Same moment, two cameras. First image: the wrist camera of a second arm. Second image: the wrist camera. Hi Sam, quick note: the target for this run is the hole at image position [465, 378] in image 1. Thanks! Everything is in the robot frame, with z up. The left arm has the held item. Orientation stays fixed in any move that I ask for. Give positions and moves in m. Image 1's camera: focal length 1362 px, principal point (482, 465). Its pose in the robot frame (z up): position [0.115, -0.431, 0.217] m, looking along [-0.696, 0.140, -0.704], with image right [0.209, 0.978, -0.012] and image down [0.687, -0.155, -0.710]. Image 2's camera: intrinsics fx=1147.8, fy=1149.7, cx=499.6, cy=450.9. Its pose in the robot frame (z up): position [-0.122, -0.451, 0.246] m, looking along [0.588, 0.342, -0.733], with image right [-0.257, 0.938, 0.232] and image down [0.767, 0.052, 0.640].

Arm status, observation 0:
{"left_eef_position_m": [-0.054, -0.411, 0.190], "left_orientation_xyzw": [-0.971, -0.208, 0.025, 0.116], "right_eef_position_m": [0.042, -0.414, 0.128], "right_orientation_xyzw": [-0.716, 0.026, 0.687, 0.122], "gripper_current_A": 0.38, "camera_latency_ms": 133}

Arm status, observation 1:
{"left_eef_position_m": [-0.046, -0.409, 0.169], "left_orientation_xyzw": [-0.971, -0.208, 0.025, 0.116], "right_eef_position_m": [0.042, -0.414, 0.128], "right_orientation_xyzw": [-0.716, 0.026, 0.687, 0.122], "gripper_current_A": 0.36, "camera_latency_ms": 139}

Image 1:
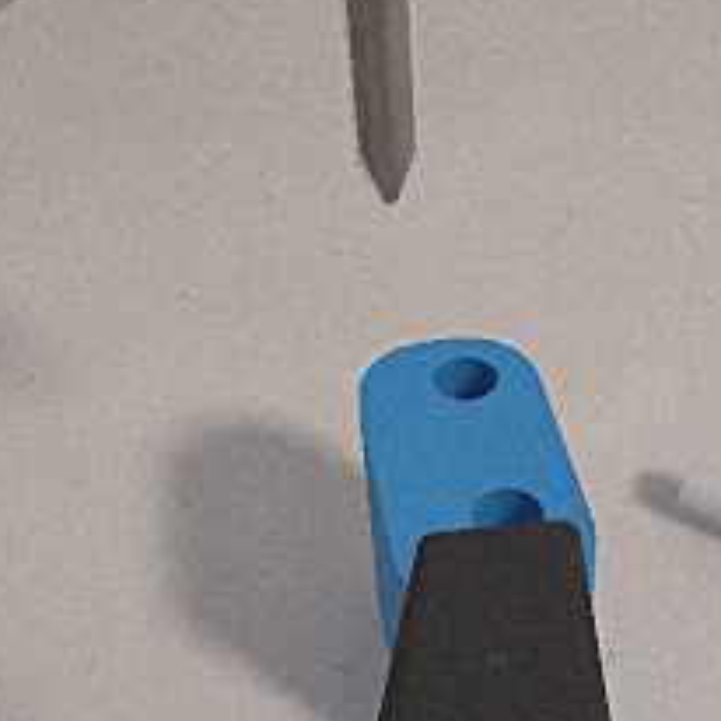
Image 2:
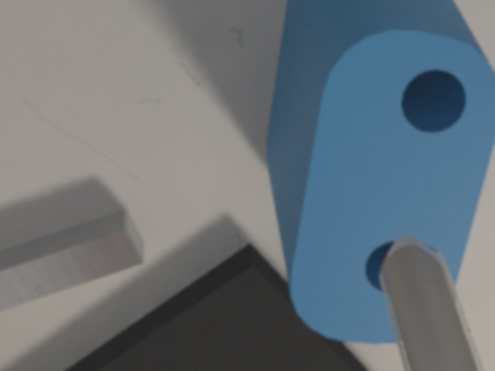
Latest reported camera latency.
139 ms
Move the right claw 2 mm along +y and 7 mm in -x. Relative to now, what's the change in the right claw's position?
[-0.007, 0.002, 0.000]
